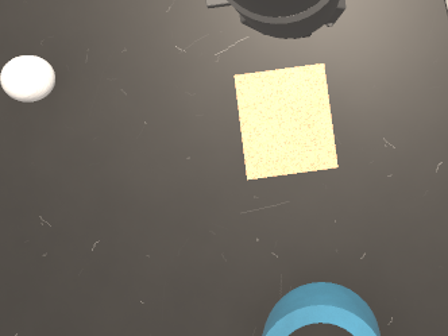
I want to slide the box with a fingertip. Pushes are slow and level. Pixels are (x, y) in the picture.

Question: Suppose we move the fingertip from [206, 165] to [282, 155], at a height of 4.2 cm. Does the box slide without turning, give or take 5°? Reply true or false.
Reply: false
